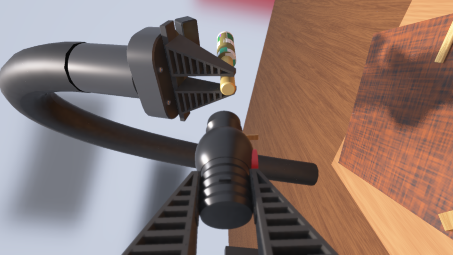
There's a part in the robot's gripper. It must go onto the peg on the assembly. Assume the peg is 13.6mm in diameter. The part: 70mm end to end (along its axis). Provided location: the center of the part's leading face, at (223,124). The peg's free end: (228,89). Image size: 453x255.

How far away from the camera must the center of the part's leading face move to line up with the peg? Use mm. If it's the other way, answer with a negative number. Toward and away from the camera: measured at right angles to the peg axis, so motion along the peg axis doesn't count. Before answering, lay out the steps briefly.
Leading end at (223,124), peg at (228,89)
Gap along the axis ≈ 54.1 mm
Pushed straight on, it lands at (223,85)
Its miss has a component of 4.0 px towards the camera
Scale that way ≈ 1.0 px/mm
Offset = 4.0 / 1.0 = 4.0 mm
So: 4.0
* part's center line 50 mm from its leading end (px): (225,181)
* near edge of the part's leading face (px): (223,110)
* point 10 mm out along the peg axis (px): (228,95)
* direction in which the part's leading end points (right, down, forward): [-0.02, -0.63, 0.78]
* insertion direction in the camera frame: [-0.02, -0.63, 0.78]
